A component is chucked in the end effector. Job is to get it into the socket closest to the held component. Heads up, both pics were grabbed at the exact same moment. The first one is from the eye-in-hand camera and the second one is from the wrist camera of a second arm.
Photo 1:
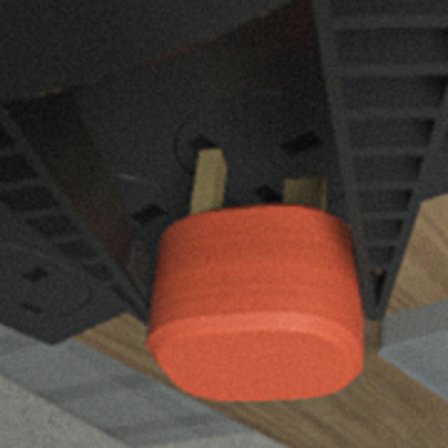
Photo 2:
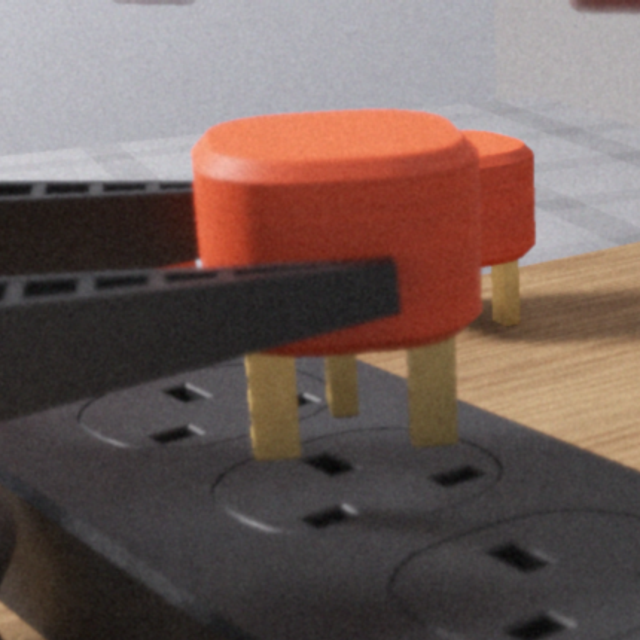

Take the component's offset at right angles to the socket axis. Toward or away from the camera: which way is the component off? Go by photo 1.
Toward the camera
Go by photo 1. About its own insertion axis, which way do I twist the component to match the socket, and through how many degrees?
Counterclockwise, through 27 degrees.
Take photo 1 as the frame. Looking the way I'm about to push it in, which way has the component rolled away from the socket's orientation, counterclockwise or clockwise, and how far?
Clockwise, 27°.
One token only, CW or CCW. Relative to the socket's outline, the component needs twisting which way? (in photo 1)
CCW
